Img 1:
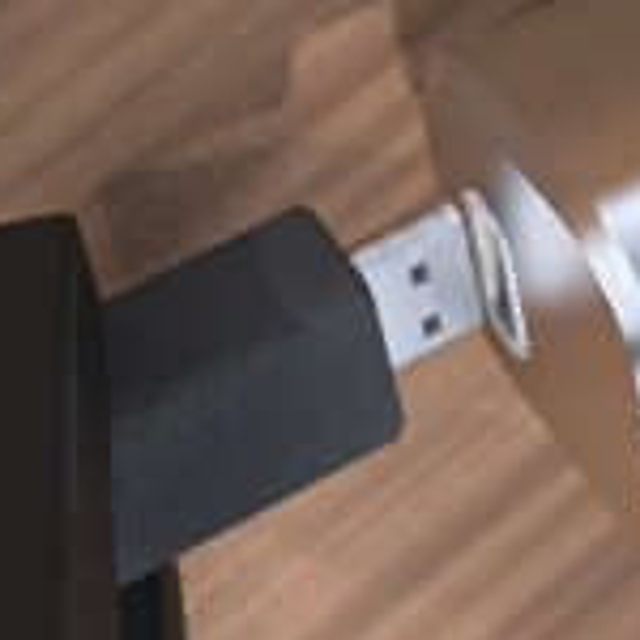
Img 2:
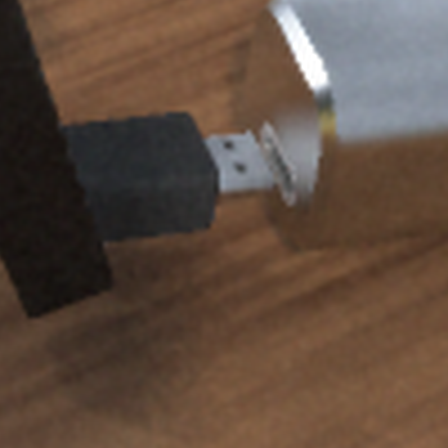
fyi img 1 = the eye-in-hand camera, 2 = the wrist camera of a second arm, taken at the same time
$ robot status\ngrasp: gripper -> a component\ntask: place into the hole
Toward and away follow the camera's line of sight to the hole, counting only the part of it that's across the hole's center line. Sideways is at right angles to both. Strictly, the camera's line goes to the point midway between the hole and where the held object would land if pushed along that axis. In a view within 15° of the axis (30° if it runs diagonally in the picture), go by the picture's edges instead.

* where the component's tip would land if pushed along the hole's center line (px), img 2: (274, 160)
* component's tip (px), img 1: (465, 259)

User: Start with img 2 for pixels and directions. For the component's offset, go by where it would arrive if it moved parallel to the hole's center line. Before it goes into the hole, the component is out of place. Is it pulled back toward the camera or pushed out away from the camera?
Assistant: Pushed out

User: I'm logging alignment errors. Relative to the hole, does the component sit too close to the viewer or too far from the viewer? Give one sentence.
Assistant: It sits too far from the viewer.
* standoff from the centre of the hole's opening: 1 mm
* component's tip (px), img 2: (262, 162)
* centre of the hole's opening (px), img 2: (278, 164)
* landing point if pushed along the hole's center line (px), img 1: (486, 249)
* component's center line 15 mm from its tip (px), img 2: (128, 178)
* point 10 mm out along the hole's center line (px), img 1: (335, 349)

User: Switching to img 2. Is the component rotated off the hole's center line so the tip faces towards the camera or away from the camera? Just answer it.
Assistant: away
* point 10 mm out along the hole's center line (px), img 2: (189, 176)
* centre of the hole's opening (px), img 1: (495, 273)
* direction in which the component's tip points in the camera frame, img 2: [0.96, -0.09, 0.28]

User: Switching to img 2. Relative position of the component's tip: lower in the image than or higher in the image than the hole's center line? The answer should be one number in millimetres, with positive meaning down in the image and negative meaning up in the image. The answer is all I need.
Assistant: 0

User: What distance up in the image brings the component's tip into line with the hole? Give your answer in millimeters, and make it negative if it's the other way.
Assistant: 0
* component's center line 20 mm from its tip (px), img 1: (142, 425)
